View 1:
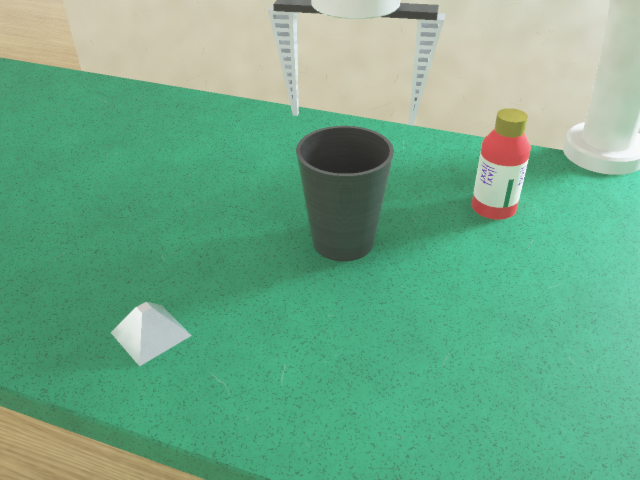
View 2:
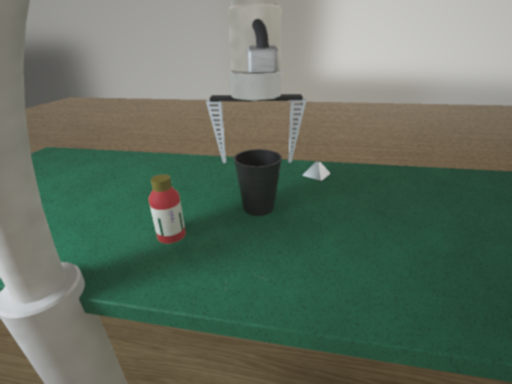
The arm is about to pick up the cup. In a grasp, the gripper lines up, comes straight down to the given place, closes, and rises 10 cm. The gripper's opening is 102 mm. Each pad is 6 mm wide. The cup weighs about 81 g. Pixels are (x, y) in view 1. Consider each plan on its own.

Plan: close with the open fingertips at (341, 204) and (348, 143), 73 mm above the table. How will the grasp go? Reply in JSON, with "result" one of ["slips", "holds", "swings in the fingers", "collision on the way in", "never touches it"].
{"result": "collision on the way in"}

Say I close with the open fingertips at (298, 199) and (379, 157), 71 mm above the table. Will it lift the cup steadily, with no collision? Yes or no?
Yes

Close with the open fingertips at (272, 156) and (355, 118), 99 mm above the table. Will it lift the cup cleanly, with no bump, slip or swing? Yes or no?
No

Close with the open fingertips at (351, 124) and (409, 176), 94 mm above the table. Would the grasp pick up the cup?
No

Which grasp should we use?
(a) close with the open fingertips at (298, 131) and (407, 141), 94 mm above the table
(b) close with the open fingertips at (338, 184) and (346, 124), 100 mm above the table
(b)
